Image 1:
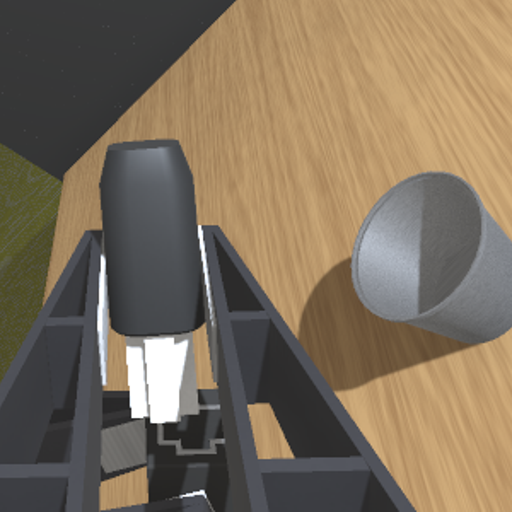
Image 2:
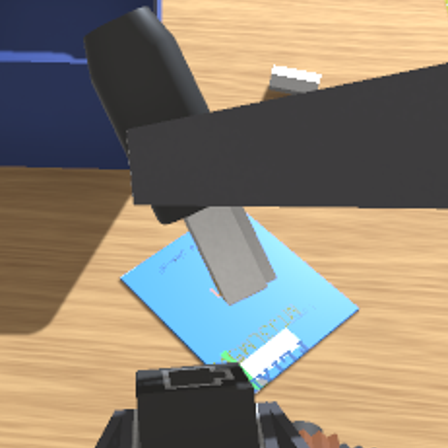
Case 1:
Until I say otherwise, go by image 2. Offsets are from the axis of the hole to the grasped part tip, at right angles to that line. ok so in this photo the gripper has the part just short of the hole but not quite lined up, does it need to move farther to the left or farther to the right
farther to the left

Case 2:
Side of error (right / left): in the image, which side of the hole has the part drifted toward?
Right

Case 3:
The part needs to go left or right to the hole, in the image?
Left

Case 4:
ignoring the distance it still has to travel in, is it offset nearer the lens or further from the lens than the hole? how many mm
nearer the lens, 5 mm

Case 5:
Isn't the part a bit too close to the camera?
Yes

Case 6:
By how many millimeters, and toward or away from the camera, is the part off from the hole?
5 mm toward the camera.

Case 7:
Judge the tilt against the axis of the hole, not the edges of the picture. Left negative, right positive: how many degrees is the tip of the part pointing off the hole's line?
20°

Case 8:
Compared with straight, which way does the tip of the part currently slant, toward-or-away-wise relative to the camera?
Away from the camera

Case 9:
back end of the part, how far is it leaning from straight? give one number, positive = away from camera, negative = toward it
-4°
